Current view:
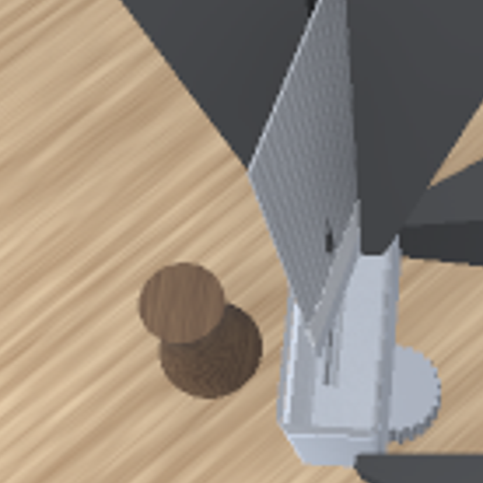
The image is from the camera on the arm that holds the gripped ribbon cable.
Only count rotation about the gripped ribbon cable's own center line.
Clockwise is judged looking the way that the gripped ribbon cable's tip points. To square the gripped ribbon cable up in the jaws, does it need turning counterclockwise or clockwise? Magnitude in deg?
counterclockwise, 15°
